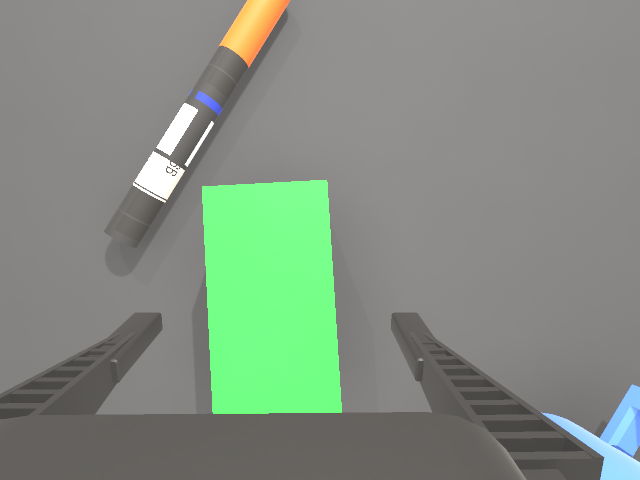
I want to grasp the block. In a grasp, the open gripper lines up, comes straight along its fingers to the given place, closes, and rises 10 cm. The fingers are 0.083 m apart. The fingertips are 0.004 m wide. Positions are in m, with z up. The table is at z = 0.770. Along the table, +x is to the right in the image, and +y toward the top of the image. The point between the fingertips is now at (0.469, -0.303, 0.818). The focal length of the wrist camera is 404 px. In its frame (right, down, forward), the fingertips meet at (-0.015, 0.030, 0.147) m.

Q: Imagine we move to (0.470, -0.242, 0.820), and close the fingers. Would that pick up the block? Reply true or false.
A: false
